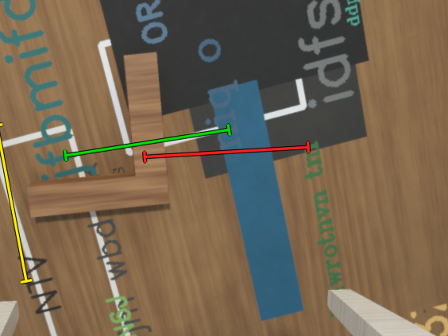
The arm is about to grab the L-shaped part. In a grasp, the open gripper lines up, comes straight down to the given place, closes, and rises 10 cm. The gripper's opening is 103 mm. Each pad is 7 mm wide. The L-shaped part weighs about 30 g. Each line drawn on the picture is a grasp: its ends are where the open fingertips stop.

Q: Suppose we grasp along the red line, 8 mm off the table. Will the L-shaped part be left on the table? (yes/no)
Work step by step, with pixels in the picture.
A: Open fingertips: (144, 156) and (308, 147)
Way in: a finger hits the L-shaped part at (138, 163).
Answer: yes
